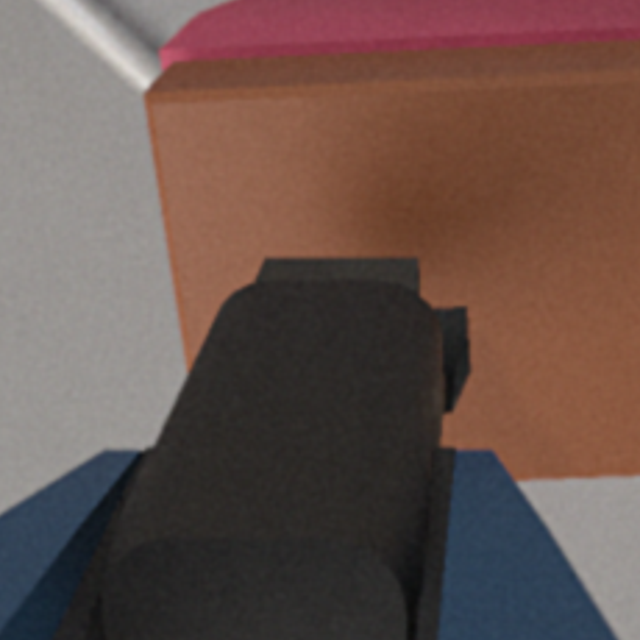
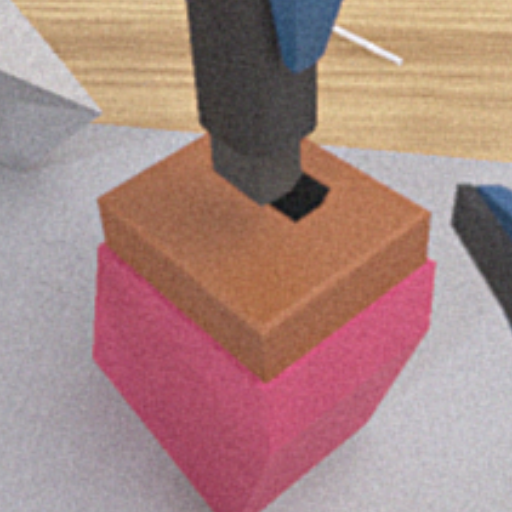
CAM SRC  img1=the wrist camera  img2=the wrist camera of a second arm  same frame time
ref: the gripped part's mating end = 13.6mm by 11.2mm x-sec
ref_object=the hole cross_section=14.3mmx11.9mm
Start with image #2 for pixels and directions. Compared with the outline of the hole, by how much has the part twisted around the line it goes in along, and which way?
Clockwise, 3°.
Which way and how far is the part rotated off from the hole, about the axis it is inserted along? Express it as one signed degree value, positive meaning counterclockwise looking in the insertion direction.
-3°
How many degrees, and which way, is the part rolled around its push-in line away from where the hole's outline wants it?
3° clockwise.
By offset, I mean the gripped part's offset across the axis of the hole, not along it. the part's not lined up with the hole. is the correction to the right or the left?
to the right
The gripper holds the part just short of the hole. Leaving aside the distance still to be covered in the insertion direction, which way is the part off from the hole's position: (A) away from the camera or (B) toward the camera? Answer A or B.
B
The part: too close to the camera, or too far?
Too close
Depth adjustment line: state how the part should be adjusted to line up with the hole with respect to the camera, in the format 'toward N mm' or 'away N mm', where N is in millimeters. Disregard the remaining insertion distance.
away 9.6 mm
